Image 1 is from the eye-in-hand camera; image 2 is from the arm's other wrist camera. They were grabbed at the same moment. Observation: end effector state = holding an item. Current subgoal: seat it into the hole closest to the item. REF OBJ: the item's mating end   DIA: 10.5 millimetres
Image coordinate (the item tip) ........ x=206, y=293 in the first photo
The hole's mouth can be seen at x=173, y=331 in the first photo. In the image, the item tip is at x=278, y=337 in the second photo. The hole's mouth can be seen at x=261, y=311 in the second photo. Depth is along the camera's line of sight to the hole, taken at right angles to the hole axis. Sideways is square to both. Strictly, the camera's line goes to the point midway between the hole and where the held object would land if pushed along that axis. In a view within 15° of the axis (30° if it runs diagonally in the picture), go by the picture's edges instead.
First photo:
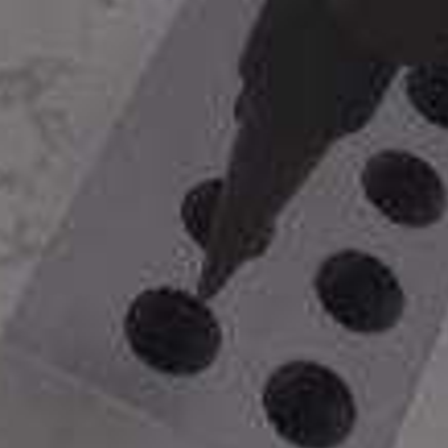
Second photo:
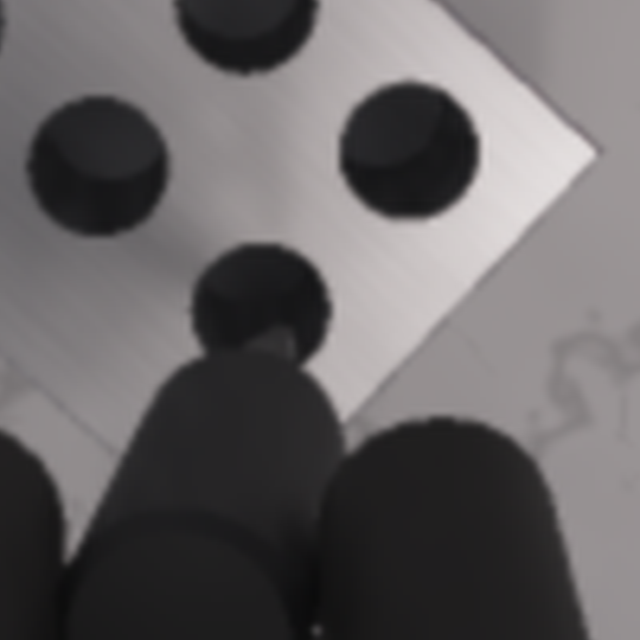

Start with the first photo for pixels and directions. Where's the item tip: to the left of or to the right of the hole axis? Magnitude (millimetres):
1 mm right
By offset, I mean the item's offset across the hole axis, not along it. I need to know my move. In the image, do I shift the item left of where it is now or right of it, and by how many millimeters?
Left of it, 1 mm
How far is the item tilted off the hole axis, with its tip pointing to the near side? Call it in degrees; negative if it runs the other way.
4
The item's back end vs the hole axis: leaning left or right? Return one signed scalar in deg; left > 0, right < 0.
4
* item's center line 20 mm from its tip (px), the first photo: x=258, y=184
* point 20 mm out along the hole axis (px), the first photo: x=227, y=245
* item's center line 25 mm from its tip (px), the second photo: x=254, y=409
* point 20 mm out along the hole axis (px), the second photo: x=267, y=360
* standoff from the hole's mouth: 11 mm
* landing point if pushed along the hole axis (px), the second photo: x=274, y=311
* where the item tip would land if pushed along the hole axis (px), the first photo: x=176, y=339
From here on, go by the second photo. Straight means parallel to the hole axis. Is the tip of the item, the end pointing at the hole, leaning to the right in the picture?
Yes
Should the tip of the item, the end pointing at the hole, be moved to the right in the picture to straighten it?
No
